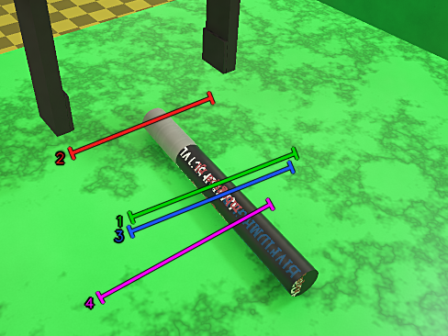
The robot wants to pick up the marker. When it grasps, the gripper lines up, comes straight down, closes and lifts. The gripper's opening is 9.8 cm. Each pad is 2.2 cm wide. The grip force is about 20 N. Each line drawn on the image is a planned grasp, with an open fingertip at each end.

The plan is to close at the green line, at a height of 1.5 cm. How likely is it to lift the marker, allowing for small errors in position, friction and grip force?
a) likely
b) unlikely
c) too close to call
b
